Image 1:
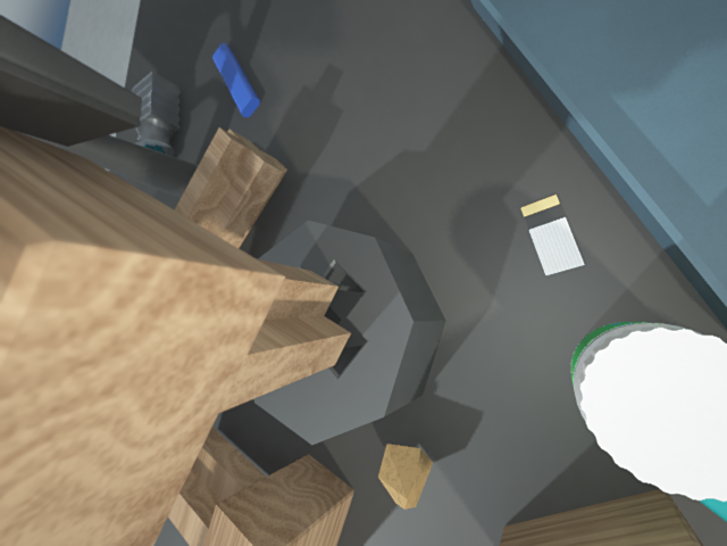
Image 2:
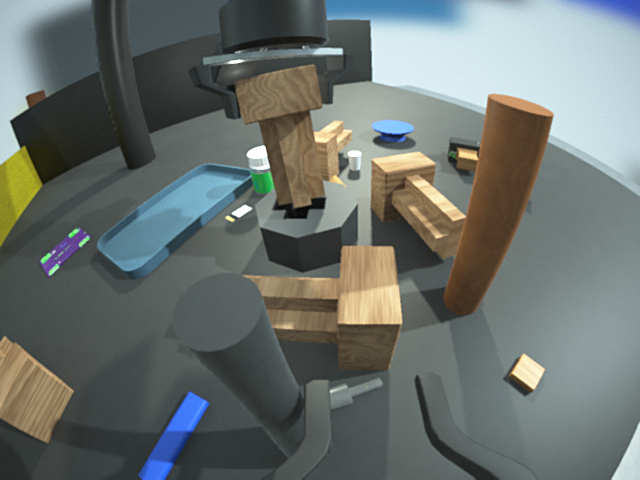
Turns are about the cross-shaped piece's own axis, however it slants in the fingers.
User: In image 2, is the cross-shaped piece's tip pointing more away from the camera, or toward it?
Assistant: Away
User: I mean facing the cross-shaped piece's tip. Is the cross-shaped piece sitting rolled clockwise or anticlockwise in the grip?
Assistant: Anticlockwise
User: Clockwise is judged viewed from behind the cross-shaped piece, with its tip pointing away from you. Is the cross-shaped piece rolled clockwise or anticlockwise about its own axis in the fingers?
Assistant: Clockwise
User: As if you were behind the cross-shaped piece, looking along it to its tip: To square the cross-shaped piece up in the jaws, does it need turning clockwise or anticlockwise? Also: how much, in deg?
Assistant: 26.0° anticlockwise
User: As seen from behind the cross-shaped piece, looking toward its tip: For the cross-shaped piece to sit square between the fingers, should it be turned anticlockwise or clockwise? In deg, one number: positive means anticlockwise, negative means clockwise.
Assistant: 26.0
